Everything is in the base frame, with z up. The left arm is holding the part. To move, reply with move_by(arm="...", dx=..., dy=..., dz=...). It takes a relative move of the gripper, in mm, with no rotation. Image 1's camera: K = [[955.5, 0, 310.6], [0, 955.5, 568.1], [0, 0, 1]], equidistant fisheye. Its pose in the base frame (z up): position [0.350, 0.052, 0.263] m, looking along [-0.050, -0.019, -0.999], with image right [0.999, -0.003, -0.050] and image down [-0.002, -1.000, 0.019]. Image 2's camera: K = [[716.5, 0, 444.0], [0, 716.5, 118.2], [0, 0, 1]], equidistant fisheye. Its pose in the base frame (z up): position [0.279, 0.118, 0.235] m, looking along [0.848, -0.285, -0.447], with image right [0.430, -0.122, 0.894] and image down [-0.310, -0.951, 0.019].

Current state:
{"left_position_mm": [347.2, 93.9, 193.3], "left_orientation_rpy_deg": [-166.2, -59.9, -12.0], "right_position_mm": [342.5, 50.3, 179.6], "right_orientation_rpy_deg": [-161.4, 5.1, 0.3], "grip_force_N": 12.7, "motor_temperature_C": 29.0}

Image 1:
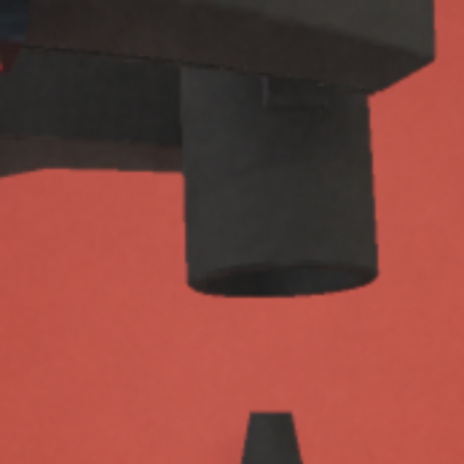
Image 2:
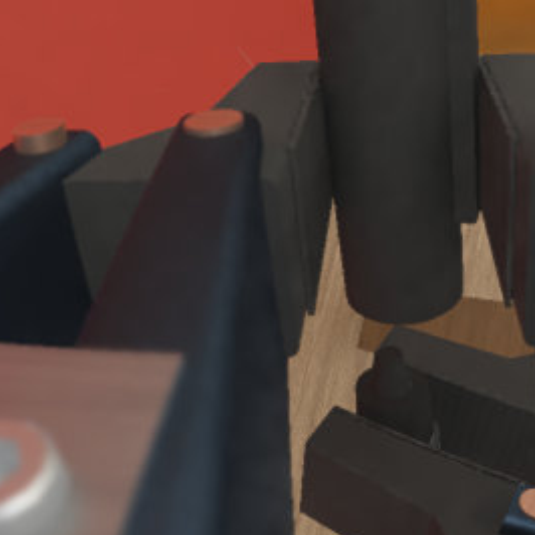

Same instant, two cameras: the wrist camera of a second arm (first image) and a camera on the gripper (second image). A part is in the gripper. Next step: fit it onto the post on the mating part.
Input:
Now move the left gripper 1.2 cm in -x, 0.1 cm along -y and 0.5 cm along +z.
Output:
move_by(arm="left", dx=-12.0, dy=-1.0, dz=5.0)
